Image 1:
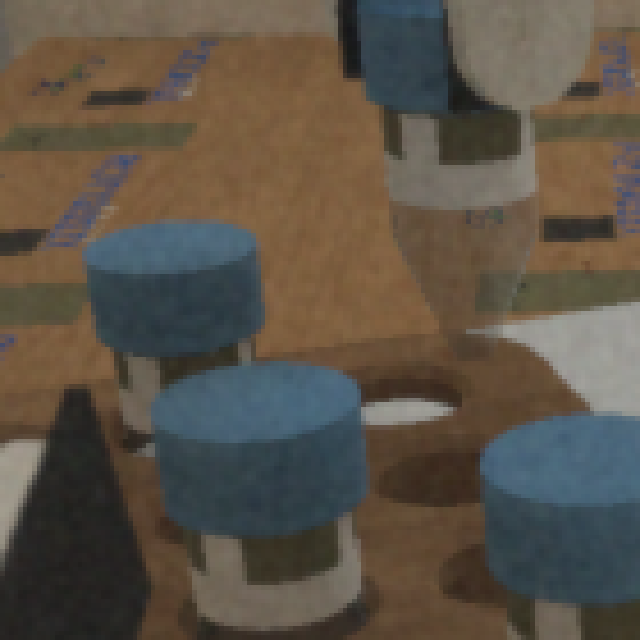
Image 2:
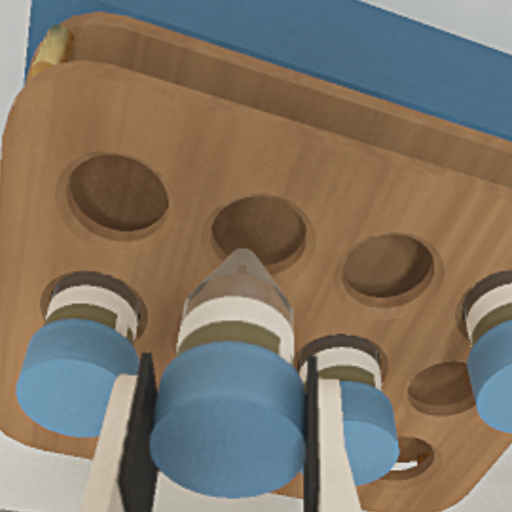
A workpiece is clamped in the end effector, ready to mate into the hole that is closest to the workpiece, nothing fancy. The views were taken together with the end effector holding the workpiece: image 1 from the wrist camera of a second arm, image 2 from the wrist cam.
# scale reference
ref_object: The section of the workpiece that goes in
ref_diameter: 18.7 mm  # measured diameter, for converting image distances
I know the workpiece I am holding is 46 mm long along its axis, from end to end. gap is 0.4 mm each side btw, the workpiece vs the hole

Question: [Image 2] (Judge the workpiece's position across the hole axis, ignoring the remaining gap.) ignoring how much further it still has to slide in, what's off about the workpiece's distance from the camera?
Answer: it's too close
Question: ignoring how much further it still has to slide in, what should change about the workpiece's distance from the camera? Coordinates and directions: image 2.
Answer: make it farther
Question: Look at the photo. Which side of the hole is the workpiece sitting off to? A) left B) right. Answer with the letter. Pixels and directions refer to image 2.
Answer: A
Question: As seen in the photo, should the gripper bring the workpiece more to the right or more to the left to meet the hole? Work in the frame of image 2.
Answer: It should bring it more to the right.
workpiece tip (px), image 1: (473, 355)
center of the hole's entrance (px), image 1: (449, 468)
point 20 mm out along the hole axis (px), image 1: (439, 327)
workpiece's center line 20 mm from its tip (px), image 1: (463, 207)
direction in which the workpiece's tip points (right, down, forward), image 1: [0.00, 0.90, 0.44]
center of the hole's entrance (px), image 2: (258, 243)
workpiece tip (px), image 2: (243, 258)
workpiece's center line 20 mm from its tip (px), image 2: (237, 331)
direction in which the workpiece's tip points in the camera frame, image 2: [0.01, -0.74, 0.67]
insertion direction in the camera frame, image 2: [-0.01, -0.75, 0.66]
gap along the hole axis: 14 mm
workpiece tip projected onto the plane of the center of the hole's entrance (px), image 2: (244, 215)
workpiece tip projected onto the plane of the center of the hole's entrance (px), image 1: (479, 449)
